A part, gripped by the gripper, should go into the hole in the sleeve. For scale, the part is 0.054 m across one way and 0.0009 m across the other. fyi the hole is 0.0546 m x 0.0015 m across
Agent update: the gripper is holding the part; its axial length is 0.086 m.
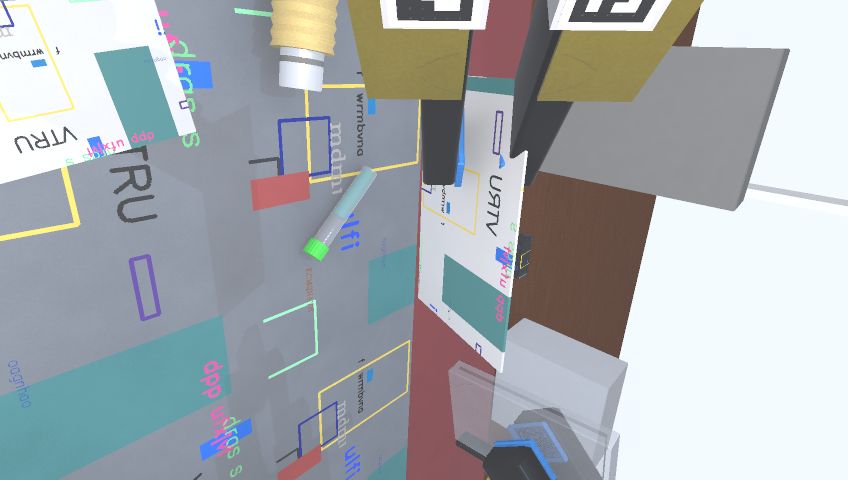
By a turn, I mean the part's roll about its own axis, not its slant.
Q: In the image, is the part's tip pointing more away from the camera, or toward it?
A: away
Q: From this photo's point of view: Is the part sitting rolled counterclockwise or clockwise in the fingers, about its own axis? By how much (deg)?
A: counterclockwise, 29.9°
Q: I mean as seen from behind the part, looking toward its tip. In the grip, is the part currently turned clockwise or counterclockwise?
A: counterclockwise
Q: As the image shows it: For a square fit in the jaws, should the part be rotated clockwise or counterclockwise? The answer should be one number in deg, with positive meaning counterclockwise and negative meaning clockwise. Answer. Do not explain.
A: -29.9
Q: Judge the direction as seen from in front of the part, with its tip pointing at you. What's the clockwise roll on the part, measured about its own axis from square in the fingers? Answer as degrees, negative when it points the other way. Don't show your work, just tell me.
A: 29.9
